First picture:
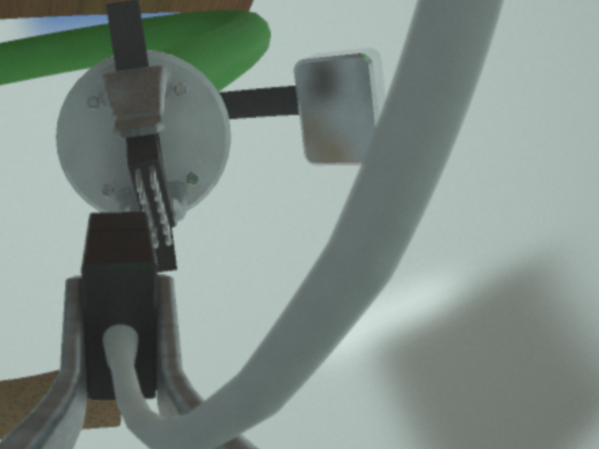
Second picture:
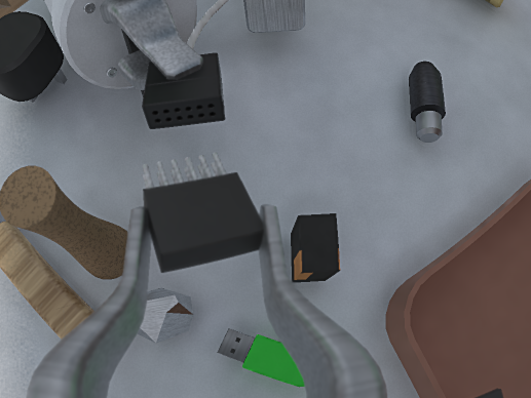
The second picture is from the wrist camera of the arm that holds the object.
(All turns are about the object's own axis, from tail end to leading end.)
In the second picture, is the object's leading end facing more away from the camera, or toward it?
away

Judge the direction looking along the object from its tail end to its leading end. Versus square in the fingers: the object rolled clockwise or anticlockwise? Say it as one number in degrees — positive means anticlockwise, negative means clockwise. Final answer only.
-5.1

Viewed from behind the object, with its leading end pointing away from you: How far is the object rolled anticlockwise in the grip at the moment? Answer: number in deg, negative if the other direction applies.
-5.1

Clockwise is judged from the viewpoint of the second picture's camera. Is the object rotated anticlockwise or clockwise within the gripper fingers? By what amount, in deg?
5.1° clockwise

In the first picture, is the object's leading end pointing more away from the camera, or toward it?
toward
